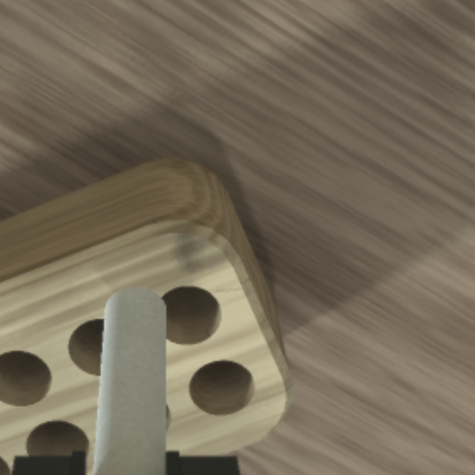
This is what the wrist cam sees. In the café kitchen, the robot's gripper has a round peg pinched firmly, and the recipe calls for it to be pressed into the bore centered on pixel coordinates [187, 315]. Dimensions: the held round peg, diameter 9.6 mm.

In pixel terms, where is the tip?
(135,310)
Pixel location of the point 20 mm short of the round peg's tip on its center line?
(132,400)
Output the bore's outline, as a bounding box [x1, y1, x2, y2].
[153, 285, 221, 345]
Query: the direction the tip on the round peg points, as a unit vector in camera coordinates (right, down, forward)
[0.03, -0.59, 0.81]
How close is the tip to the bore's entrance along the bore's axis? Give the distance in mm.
8.1 mm
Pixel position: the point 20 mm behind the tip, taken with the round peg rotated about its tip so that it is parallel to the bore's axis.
(135,381)
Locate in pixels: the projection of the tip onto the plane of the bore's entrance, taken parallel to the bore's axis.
(135,286)
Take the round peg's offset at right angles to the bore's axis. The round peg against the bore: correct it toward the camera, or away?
away
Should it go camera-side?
No.
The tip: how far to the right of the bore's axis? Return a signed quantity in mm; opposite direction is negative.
-8.3
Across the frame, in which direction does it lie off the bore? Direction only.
left
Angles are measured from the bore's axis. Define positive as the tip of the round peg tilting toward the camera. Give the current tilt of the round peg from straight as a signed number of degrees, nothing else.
9.7
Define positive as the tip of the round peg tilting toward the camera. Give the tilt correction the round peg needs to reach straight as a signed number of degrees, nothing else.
-9.7
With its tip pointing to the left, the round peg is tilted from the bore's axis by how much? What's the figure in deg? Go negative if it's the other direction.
-1.8
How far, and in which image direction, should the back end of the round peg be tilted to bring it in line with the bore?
1.8° to the right
